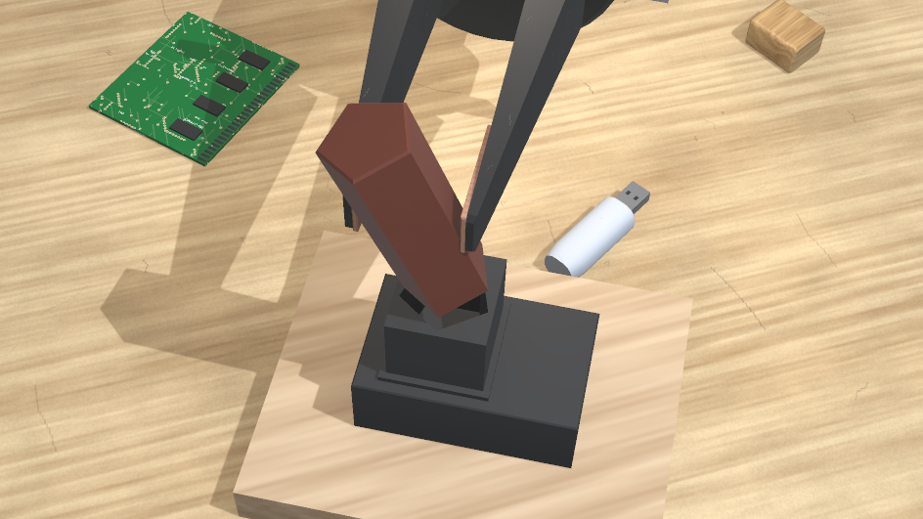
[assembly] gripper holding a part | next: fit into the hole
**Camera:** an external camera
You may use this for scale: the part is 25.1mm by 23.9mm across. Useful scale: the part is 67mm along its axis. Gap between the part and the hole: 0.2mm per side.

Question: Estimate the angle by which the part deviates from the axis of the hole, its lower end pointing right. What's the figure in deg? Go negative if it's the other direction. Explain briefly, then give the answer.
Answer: Lower end at (449, 277)
50 mm back along its center line: (389, 176)
If it were straight, that would be at (451, 161)
The difference has a component of 62.5 px left
At about 4.02 px/mm, that's 62.5 / 4.02 = 15.5 mm
Its tail end leans asin(15.5 / 50) = 18° that way, so its lower end points right
So: 18
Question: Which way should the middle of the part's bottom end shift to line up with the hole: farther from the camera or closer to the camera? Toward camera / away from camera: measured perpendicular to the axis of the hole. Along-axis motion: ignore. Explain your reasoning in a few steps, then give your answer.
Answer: Lower end at (449, 277), hole at (446, 292)
Gap along the axis ≈ 6.1 mm
Pushed straight in, it lands at (448, 289)
Its miss has a component of 2.1 px farther from the camera
Scale that way ≈ 2.91 px/mm
Offset = 2.1 / 2.91 = 0.7 mm
So: closer
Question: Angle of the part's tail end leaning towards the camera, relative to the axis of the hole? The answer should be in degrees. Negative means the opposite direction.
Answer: 4
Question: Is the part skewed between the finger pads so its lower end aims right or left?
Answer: right
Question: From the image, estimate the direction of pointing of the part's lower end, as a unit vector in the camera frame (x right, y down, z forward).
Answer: [0.27, 0.51, 0.81]
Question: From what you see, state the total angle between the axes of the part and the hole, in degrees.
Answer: 19
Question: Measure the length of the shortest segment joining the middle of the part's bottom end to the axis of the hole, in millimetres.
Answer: 1.0
